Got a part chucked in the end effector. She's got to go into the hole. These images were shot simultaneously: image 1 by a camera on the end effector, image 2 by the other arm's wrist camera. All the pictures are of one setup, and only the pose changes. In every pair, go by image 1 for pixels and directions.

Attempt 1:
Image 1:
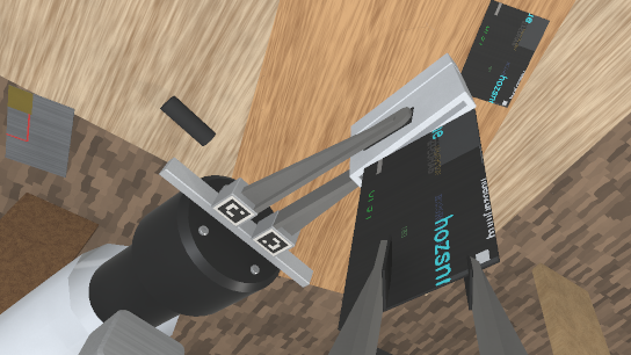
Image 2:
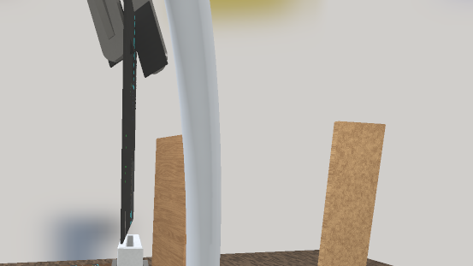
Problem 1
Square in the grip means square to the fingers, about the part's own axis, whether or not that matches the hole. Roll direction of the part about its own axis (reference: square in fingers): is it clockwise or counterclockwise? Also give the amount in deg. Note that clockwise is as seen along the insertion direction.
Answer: counterclockwise, 32°
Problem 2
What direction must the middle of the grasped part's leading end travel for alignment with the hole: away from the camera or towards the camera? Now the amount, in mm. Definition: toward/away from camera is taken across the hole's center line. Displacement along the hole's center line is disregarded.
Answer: away, 2.7 mm
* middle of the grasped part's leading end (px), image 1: (417, 140)
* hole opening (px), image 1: (411, 142)
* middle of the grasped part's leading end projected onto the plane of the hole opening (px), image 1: (416, 135)

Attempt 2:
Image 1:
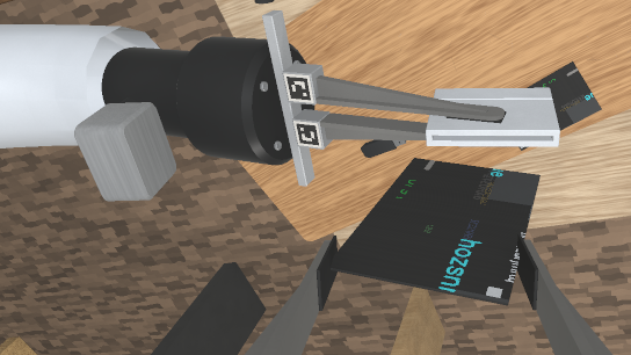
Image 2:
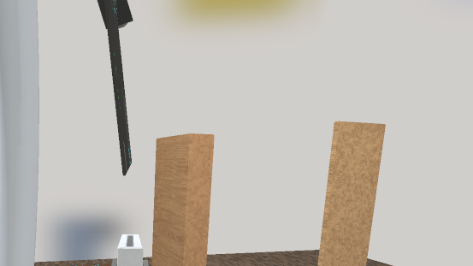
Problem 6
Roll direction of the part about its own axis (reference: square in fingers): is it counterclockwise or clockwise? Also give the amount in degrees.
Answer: clockwise, 2°
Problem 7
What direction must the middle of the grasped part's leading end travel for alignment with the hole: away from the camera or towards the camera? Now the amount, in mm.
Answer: away, 1.3 mm
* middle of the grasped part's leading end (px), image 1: (475, 166)
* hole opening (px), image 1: (491, 138)
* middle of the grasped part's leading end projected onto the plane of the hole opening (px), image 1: (477, 136)

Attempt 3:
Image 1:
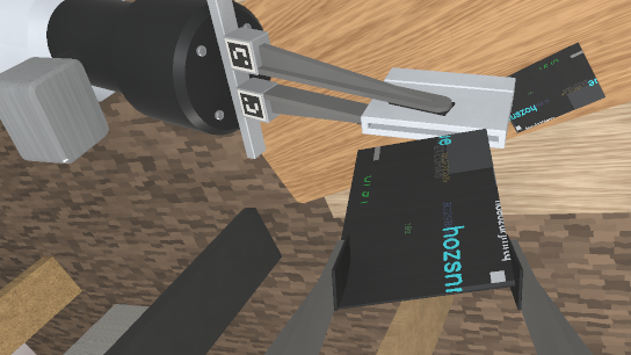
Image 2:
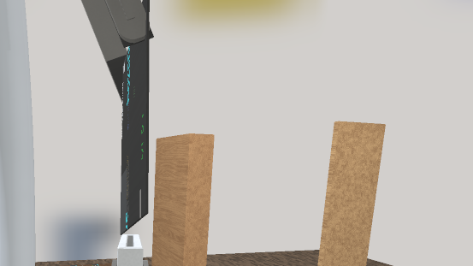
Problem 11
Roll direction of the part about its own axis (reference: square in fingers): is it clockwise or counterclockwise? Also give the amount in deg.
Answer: counterclockwise, 11°
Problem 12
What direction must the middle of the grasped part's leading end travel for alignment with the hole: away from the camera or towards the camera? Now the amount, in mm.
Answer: towards, 1.4 mm
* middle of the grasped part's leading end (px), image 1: (421, 140)
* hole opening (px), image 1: (431, 132)
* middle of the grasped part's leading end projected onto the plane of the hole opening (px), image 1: (424, 133)

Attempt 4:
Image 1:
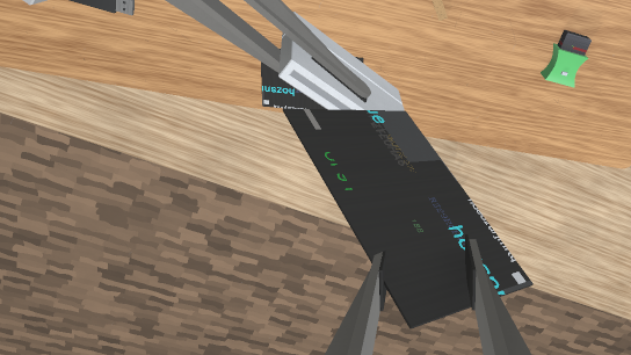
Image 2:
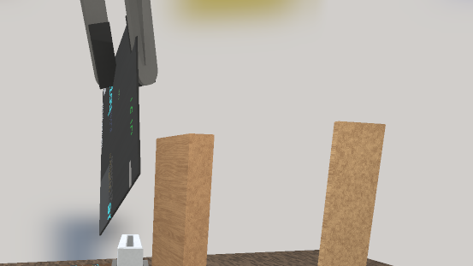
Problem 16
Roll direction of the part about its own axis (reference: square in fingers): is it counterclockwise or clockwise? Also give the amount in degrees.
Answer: clockwise, 33°
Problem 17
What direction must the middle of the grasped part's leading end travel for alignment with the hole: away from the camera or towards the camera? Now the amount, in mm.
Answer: away, 8.4 mm
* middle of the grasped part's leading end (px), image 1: (349, 110)
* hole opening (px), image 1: (351, 113)
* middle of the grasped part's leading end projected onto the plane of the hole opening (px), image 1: (347, 94)

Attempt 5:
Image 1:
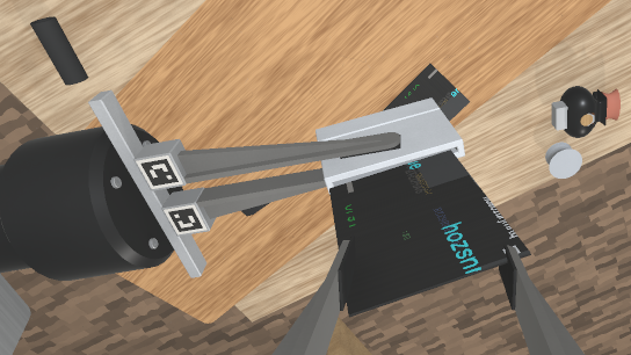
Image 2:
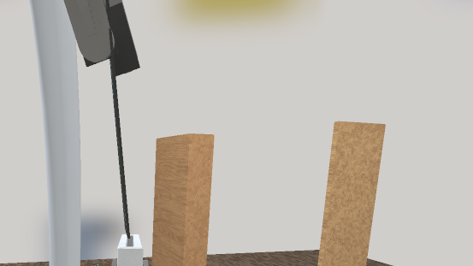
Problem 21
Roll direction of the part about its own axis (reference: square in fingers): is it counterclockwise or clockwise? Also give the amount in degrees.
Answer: counterclockwise, 13°
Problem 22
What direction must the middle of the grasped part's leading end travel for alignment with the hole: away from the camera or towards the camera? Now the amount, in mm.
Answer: away, 1.8 mm
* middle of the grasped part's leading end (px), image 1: (390, 169)
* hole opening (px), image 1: (396, 167)
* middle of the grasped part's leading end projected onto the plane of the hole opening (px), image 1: (389, 166)
